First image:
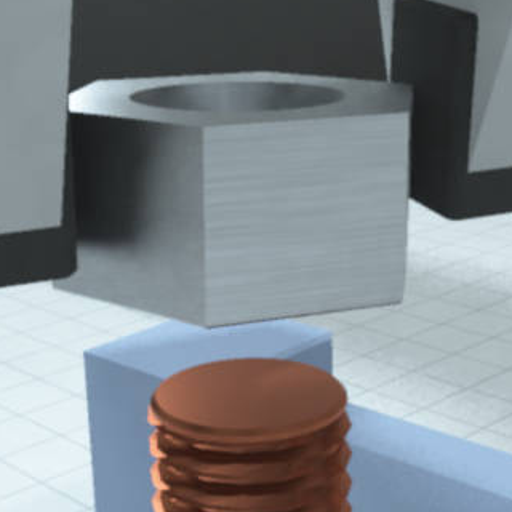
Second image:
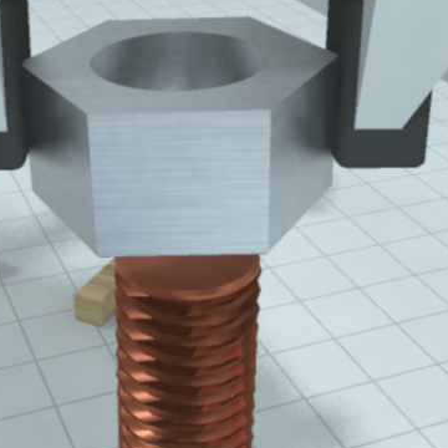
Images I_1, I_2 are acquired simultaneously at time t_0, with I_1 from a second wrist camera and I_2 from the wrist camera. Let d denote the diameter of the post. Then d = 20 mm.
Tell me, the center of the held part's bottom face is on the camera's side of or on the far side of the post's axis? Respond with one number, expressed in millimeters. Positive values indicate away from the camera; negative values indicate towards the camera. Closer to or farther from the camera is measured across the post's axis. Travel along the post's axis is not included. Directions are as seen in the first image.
4
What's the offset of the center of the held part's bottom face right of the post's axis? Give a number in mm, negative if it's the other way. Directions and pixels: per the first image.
0
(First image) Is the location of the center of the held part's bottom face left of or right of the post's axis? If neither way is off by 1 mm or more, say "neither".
neither
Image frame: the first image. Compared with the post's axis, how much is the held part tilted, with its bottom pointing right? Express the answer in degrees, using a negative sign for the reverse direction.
-2
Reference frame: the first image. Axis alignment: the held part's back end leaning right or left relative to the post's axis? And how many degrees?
2° right
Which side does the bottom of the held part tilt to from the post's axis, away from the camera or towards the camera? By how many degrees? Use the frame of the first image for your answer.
1° towards
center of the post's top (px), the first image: [248, 390]
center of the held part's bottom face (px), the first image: [239, 269]
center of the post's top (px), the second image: [187, 252]
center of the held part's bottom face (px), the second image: [181, 190]
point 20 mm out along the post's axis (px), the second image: [189, 112]
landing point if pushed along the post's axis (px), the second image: [181, 267]
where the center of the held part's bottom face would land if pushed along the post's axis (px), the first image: [243, 376]
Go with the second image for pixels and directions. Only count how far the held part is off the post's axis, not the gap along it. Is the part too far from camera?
No
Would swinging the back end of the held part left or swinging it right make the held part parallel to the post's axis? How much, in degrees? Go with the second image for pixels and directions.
2° right
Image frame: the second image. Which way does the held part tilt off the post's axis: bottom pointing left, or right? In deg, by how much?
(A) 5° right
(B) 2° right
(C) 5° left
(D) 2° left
B
